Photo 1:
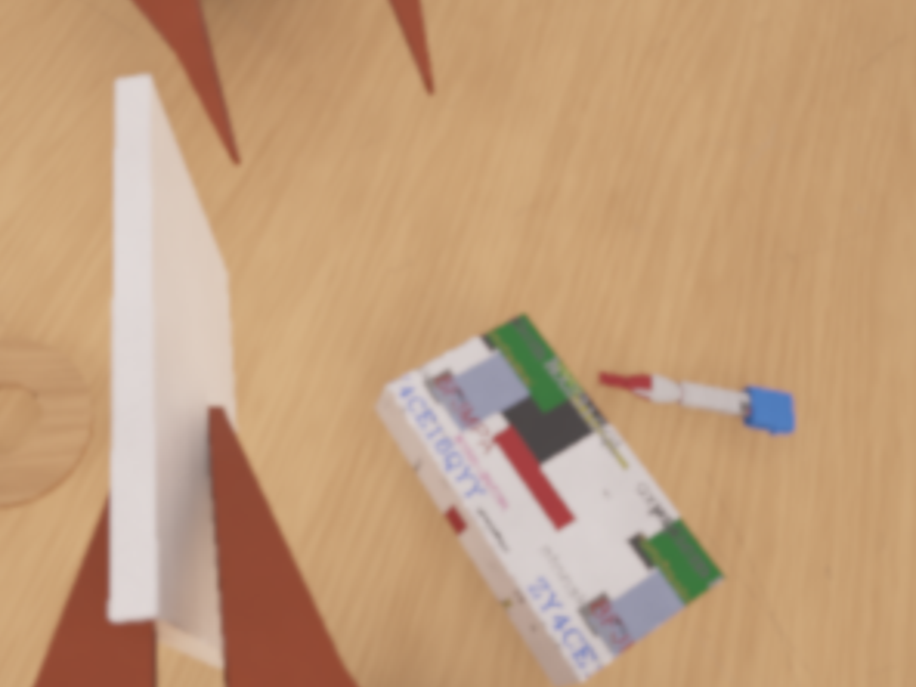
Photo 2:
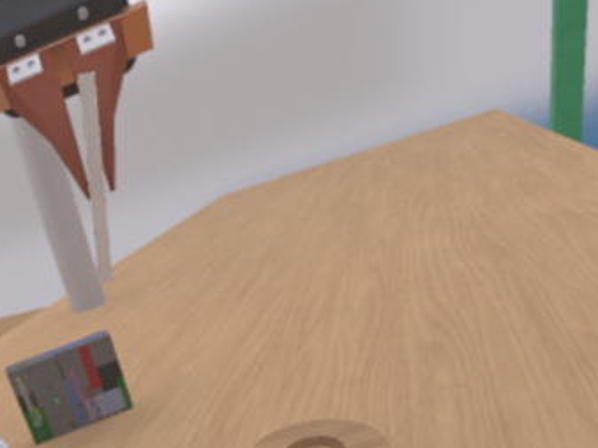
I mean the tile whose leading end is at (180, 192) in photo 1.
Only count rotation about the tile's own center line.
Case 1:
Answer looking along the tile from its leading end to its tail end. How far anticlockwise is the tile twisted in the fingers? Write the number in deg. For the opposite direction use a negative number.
-12
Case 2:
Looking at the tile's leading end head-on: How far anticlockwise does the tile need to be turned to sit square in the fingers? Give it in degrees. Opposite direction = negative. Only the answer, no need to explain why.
+12
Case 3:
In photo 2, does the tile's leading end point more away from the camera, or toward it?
Toward
